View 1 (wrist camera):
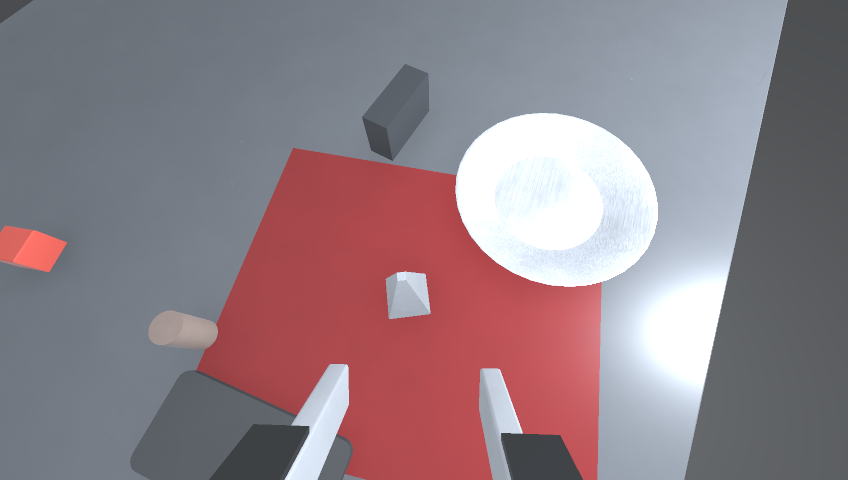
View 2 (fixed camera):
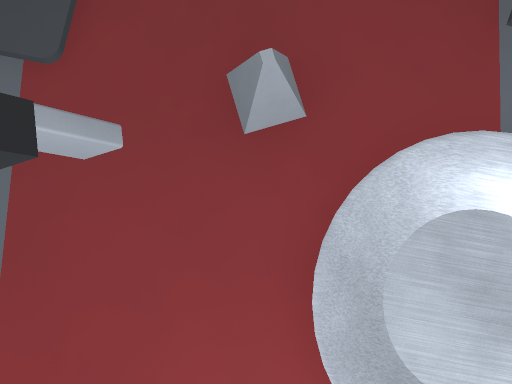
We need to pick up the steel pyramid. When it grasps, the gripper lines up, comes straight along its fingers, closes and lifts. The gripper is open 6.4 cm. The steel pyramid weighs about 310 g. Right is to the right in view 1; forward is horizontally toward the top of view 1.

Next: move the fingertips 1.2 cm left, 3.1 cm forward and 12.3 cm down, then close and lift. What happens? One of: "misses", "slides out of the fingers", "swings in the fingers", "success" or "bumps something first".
misses
